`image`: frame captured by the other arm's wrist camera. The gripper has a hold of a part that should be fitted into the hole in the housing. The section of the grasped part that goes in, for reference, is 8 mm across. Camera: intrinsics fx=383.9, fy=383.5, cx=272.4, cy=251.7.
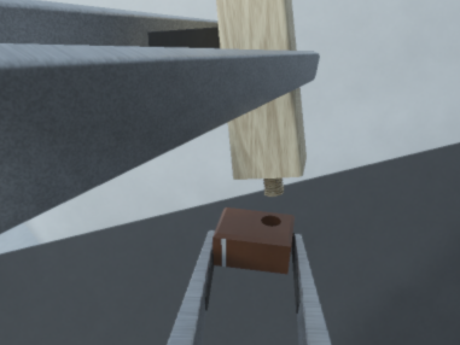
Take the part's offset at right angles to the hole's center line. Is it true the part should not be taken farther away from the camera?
No
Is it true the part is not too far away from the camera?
Yes
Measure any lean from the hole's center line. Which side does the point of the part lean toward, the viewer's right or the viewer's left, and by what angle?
The viewer's right, 9°
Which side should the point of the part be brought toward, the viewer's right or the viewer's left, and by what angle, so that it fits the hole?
The viewer's left, 9°
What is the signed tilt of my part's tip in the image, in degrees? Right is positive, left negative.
9°
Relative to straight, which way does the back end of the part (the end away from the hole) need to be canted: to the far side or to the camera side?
Camera side
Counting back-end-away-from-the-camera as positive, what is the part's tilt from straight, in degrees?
7 degrees
